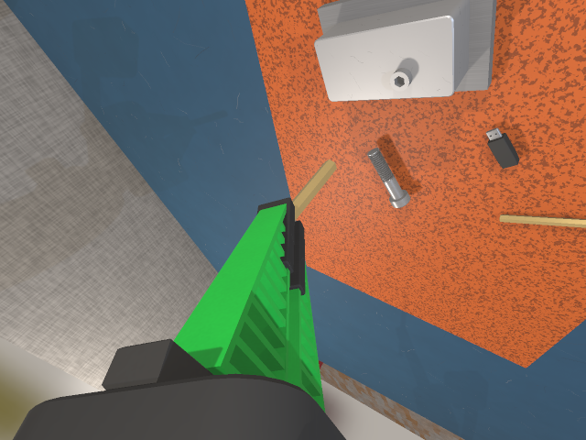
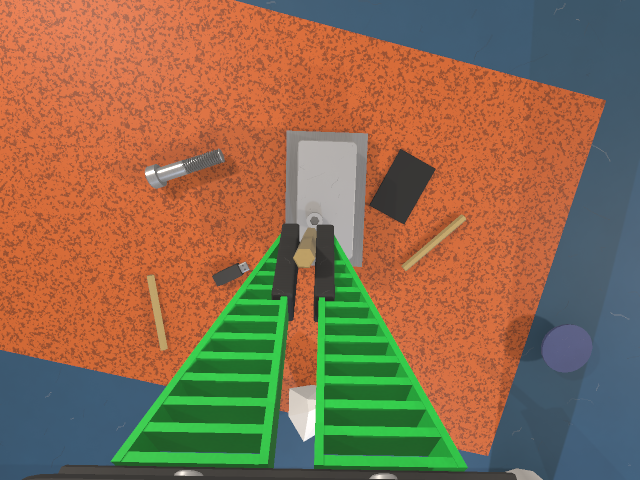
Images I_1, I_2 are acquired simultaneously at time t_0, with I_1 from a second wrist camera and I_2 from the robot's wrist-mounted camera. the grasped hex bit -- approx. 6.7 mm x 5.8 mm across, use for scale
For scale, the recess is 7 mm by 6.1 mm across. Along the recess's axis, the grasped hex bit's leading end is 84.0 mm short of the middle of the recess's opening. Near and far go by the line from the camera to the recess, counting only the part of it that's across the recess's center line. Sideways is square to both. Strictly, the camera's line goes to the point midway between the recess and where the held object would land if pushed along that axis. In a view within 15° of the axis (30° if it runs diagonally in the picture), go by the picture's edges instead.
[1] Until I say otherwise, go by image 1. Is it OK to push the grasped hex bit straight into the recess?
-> Yes. It's lined up and straight, so guide it straight in.
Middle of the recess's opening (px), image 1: (399, 81)
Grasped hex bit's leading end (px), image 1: (331, 164)
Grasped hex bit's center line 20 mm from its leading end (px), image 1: (309, 191)
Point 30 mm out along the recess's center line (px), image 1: (378, 106)
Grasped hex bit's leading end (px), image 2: (311, 233)
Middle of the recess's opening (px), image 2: (314, 220)
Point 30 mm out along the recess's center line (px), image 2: (313, 224)
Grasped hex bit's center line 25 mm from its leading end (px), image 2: (309, 240)
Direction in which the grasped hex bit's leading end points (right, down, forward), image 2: [-0.01, -0.13, 0.99]
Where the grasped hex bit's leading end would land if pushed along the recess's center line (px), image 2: (314, 220)
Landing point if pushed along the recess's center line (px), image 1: (399, 81)
